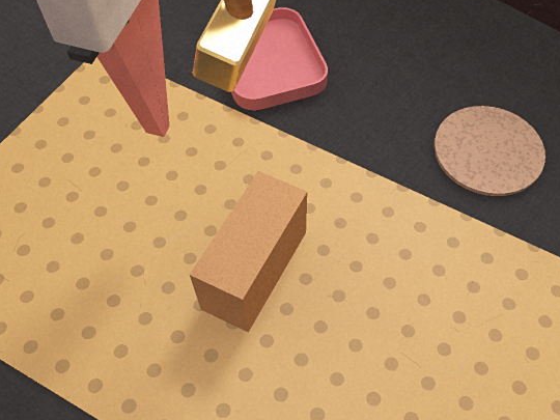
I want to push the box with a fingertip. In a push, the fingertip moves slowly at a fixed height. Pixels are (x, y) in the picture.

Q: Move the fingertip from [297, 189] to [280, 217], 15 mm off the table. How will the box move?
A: It slides along with almost no turn.
